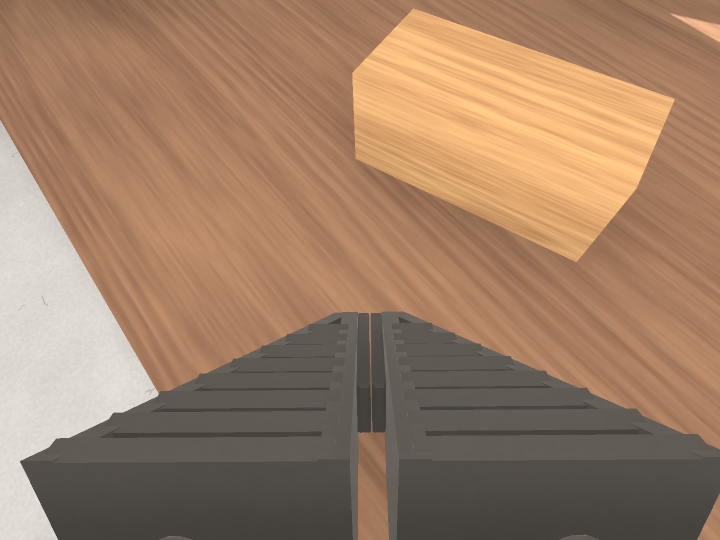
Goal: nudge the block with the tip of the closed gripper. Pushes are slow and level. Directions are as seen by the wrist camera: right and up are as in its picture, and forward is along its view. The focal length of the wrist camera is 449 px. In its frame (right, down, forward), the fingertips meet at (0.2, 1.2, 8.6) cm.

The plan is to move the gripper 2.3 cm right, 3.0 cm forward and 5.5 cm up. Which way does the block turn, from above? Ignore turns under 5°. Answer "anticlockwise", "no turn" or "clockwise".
clockwise
